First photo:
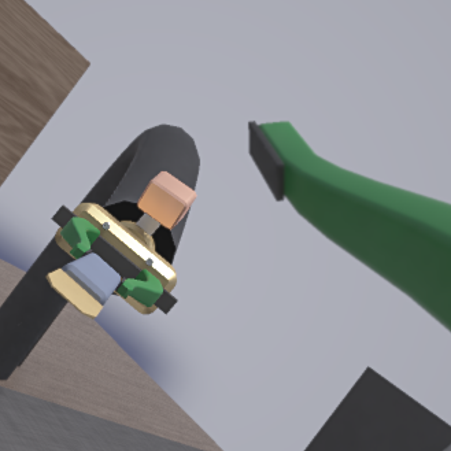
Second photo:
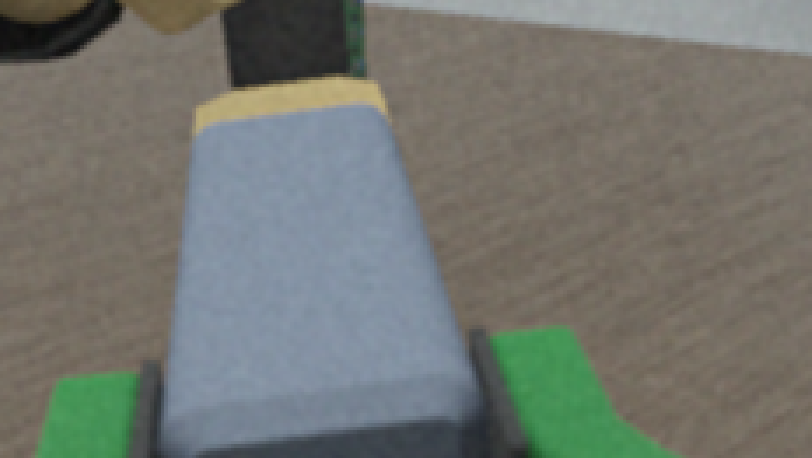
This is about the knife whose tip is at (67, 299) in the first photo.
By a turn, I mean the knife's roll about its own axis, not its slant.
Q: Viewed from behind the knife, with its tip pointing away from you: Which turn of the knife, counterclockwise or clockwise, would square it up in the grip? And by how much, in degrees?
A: Clockwise, 2°
